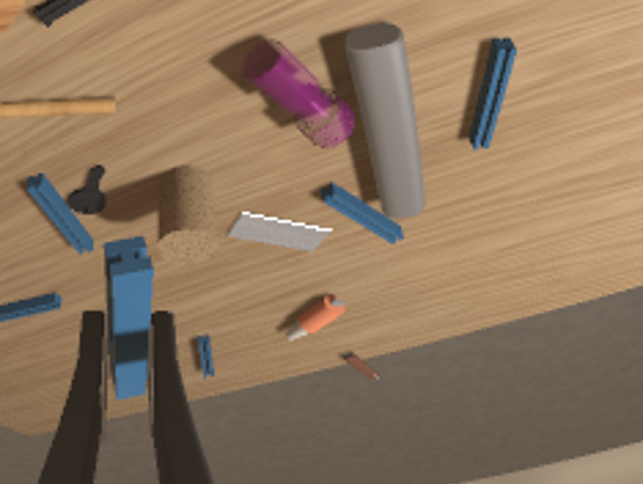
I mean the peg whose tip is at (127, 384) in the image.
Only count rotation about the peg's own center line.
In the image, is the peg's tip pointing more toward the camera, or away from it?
Away
